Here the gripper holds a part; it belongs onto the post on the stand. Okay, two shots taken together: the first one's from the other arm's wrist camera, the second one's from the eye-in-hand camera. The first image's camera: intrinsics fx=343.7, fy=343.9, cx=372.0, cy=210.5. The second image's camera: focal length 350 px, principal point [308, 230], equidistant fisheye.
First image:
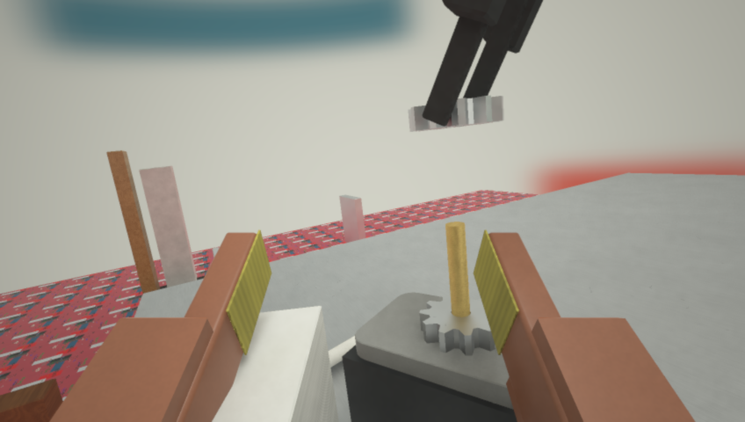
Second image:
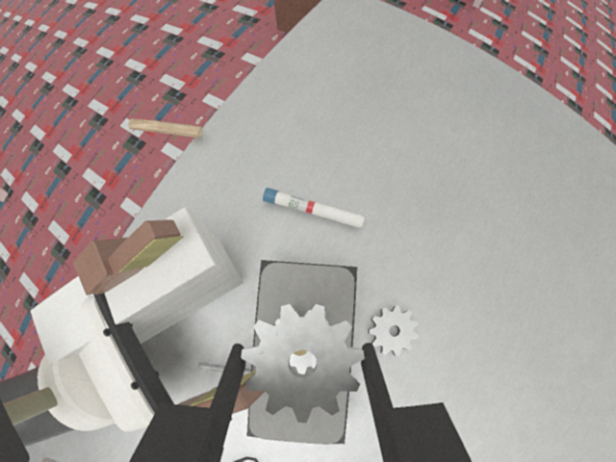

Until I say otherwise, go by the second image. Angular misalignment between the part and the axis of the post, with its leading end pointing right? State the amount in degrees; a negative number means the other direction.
0
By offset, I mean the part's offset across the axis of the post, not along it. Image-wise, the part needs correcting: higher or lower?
Higher
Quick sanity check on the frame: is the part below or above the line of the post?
Below
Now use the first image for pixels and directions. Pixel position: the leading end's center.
[455, 126]
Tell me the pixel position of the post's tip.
[454, 224]
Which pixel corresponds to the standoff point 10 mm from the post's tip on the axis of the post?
[453, 201]
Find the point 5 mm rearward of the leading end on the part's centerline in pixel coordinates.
[454, 114]
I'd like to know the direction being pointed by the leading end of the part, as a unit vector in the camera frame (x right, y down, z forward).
[0.11, 0.98, 0.19]
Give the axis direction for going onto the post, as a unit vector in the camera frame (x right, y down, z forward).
[0.11, 0.98, 0.19]
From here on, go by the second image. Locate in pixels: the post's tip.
[299, 346]
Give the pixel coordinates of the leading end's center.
[303, 360]
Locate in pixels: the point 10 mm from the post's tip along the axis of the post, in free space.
[298, 348]
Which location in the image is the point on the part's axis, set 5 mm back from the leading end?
[302, 362]
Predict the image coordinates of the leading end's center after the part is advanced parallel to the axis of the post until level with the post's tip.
[304, 351]
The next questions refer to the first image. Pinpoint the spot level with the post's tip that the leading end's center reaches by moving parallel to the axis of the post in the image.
[461, 222]
